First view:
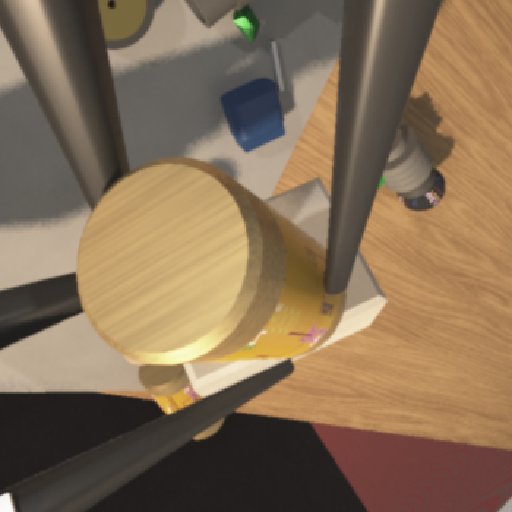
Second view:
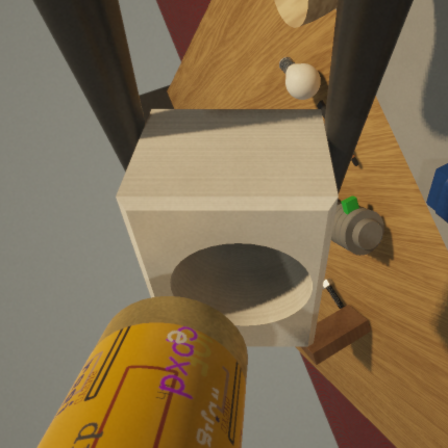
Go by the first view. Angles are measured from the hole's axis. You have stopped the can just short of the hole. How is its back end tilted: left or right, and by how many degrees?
Left, 19°
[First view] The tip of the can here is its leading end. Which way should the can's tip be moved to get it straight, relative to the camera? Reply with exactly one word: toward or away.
toward
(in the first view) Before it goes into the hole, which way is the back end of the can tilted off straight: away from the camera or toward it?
The back end is tilted 9° toward the camera.
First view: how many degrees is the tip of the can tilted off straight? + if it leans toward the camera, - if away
-9°
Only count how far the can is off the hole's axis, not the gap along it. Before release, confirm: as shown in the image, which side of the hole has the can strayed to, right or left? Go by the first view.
Right
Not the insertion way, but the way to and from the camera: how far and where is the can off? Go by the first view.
14.1 mm too close to the camera
